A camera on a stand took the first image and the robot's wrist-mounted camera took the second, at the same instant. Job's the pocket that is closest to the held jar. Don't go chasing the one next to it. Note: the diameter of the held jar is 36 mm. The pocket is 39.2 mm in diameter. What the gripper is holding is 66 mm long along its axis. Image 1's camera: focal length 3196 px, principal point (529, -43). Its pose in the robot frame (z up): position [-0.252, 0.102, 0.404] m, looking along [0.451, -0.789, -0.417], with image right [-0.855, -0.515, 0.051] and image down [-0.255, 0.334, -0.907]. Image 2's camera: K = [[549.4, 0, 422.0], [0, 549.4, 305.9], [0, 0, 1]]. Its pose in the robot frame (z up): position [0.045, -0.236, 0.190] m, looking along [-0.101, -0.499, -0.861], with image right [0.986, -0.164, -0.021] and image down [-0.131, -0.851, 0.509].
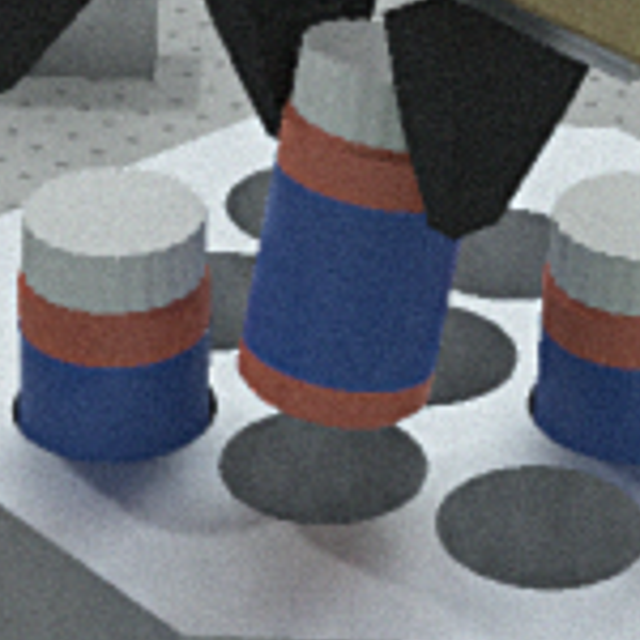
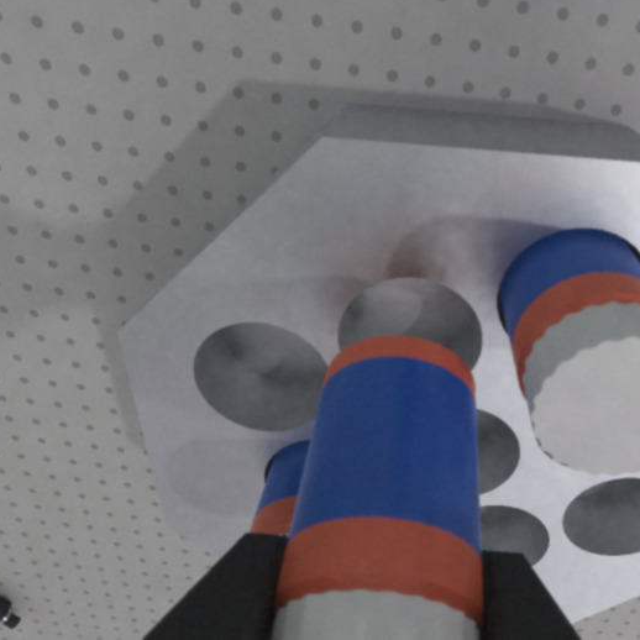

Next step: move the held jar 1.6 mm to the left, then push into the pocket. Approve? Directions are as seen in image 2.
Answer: No. That move goes the wrong way. Swing the held jar's rear end 12° toward the viewer, pivoting on its leading end. Shift the held jar 1.6 mm to the right. Then slide it straight in.

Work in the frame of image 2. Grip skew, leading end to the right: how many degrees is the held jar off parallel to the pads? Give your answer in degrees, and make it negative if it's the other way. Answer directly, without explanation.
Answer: 0
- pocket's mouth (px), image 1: (323, 464)
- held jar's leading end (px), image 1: (331, 388)
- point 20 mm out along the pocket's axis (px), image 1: (326, 373)
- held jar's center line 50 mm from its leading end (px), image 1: (381, 138)
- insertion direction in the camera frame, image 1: [-0.05, 0.91, 0.42]
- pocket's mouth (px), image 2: (410, 341)
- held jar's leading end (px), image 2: (400, 381)
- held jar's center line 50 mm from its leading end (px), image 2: (379, 602)
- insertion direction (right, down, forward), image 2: [0.02, -0.51, 0.86]
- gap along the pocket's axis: 17.5 mm
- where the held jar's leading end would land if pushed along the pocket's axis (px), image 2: (404, 341)
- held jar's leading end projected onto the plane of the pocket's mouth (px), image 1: (328, 468)
